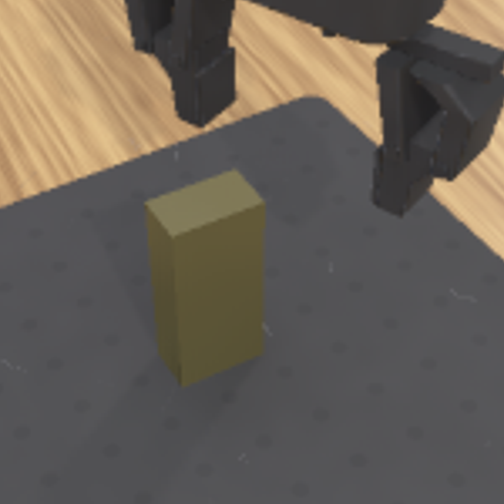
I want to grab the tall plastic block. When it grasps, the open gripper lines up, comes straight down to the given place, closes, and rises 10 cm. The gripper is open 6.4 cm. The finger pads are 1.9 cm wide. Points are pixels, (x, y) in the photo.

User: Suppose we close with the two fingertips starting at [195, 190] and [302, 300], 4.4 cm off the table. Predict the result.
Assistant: It's held firmly, and lifts cleanly.
